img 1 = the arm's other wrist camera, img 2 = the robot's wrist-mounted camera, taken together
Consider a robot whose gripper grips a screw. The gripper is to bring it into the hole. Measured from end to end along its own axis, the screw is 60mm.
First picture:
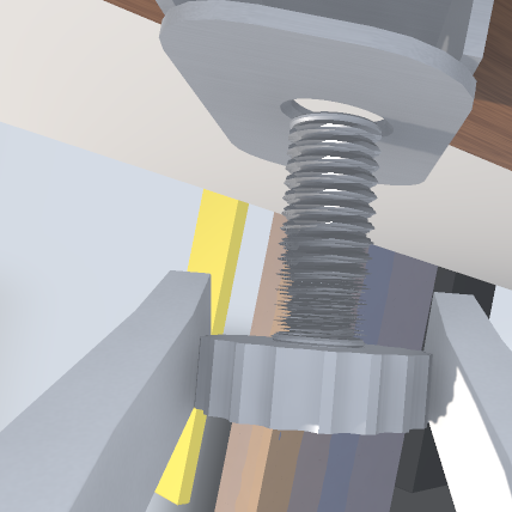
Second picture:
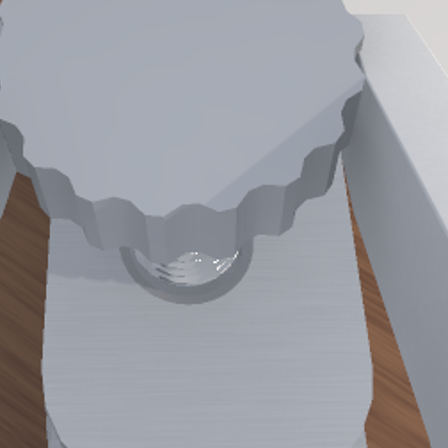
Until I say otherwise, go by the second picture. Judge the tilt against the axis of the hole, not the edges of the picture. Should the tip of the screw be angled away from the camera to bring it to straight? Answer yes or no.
no

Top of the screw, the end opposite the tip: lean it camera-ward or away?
Away

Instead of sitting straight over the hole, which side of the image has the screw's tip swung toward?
Right

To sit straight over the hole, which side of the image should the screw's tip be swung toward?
Left

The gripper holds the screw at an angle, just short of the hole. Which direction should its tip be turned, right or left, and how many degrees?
Left, 6 degrees
